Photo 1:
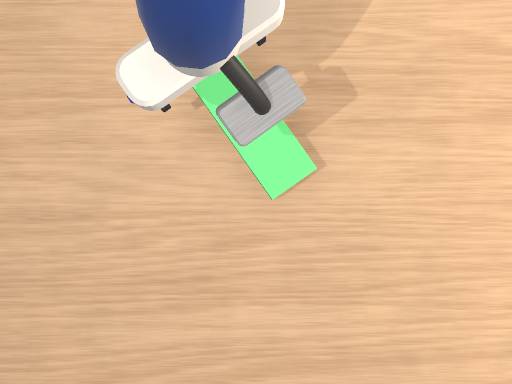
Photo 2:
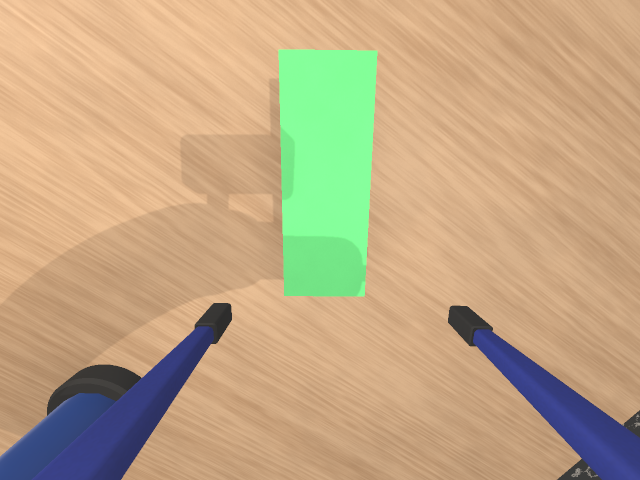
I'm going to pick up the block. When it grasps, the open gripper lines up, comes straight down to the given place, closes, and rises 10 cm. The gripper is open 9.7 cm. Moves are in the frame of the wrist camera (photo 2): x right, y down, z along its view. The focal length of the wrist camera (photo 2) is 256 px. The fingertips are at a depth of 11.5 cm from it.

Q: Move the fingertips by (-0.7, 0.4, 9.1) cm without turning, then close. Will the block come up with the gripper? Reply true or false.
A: false

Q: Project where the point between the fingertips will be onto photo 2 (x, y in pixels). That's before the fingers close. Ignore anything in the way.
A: (323, 285)

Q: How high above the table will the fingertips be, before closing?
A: 1.6 cm

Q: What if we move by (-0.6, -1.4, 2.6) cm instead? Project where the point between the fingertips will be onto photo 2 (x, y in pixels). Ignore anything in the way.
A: (325, 273)

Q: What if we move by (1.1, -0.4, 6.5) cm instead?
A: (349, 280)
